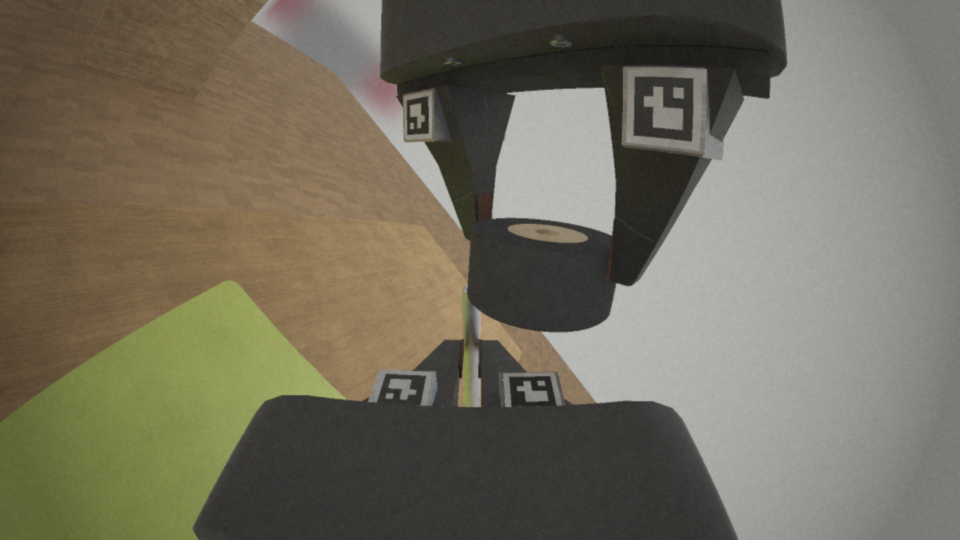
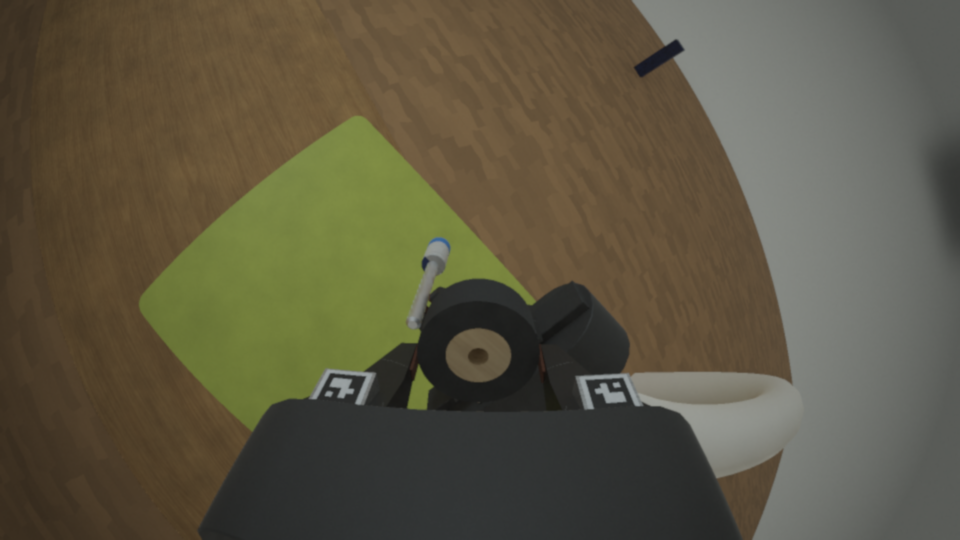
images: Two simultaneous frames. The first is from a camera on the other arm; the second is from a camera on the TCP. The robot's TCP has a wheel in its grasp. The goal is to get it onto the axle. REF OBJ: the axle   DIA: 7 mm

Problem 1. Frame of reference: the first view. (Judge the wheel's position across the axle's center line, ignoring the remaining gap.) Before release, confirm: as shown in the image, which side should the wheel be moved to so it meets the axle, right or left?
Left
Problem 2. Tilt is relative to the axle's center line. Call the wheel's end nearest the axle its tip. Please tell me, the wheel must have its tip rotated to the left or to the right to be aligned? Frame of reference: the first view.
To the right.
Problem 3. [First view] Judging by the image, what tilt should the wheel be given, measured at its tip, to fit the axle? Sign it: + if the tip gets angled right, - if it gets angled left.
4°
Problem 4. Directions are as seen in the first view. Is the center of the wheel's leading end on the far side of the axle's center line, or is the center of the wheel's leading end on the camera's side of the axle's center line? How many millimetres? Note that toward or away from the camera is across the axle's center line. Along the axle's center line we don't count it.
Camera's side, 17.9 mm
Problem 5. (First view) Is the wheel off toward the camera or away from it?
toward
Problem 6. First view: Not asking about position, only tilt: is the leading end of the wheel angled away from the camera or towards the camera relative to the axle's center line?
Towards
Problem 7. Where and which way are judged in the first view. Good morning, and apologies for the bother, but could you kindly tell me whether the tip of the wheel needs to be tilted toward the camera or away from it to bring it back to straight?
Away
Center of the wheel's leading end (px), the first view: (539, 299)
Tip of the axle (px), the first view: (471, 285)
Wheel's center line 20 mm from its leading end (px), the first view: (547, 238)
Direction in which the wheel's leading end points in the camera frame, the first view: [-0.07, 0.95, 0.31]
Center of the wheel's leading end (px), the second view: (478, 327)
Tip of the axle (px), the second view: (412, 324)
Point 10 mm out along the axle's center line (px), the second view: (408, 337)
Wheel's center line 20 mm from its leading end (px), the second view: (478, 353)
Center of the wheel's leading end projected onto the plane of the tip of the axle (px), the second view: (479, 323)
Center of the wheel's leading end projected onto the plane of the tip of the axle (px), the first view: (538, 309)
